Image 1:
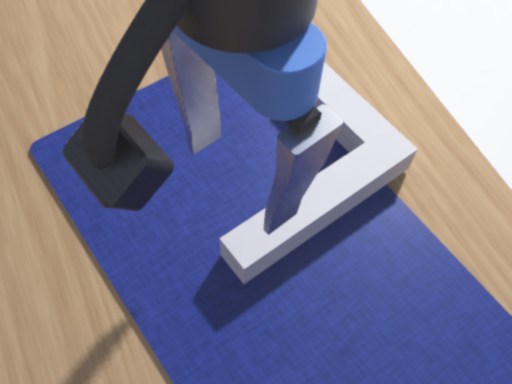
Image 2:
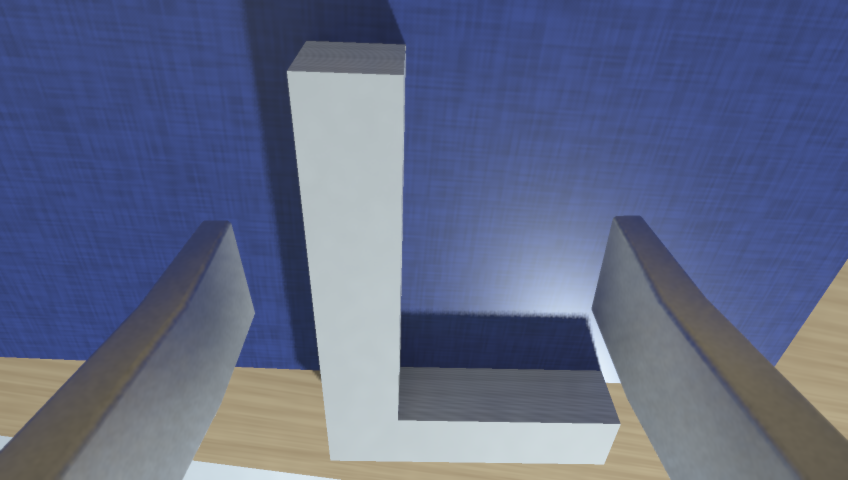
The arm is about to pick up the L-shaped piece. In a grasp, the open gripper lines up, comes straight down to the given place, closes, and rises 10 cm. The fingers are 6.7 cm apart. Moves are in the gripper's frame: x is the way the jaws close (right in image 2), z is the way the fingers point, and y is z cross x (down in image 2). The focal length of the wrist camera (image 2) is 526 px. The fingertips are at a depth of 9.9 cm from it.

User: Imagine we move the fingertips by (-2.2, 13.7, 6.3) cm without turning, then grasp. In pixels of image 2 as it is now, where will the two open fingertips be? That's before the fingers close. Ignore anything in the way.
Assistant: (296, 427) and (450, 425)

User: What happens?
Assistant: A finger hits the L-shaped piece on the way in.
